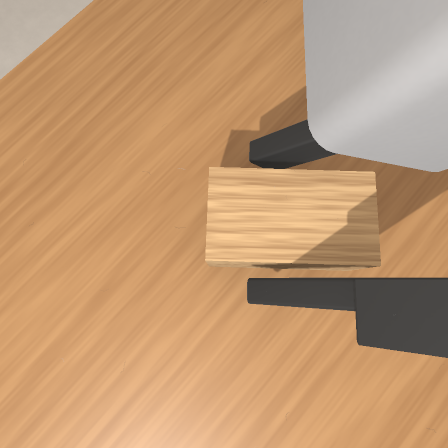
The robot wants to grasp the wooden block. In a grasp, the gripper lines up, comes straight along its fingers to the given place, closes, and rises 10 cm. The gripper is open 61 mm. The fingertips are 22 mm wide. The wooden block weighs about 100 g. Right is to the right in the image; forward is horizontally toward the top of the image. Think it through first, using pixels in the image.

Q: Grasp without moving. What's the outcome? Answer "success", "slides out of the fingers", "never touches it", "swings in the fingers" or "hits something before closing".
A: Open fingertips: (259, 278) and (260, 168)
Their height above the table: 25 mm
Way in: clear.
The fingers overlap it by 36 mm from their tips.
Width at the pads: 46 mm
Once gripped, the pads press on it head-on.
Weight: about 100 g
Center of mass: (284, 223)
The pads can hold that.
Answer: success
